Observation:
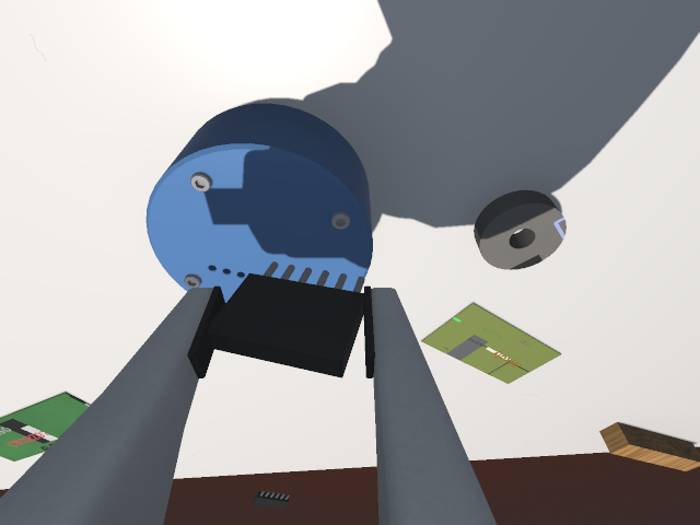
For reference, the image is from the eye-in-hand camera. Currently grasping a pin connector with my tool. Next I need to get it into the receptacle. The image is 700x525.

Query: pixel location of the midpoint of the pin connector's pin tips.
(317, 271)

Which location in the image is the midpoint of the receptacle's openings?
(248, 276)

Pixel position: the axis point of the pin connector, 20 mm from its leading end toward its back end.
(290, 321)

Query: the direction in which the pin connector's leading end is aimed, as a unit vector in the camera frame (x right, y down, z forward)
[0.25, -0.57, 0.78]

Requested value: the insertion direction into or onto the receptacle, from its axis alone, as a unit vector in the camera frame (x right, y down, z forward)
[0.00, -0.65, 0.76]

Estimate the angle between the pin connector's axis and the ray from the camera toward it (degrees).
42°

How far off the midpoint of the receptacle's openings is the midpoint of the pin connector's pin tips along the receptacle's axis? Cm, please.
2.17 cm

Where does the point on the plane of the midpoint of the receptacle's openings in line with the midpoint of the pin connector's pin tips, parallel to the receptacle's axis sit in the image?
(321, 226)

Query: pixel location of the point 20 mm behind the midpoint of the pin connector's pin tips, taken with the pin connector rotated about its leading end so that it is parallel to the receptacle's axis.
(311, 327)

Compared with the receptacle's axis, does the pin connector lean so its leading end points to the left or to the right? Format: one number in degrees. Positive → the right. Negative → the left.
15

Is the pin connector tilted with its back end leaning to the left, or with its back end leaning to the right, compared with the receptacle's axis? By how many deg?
Left, 15°

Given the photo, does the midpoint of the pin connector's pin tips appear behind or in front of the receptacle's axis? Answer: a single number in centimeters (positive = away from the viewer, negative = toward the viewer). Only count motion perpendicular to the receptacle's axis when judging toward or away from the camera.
-2.90

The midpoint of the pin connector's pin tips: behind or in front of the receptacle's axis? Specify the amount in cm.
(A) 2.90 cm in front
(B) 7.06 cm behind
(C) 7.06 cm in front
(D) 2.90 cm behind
A

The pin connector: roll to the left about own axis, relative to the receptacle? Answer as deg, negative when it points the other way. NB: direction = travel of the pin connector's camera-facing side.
18

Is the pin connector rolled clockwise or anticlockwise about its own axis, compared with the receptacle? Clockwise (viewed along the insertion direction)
Anticlockwise

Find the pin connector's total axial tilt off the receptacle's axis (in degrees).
15°
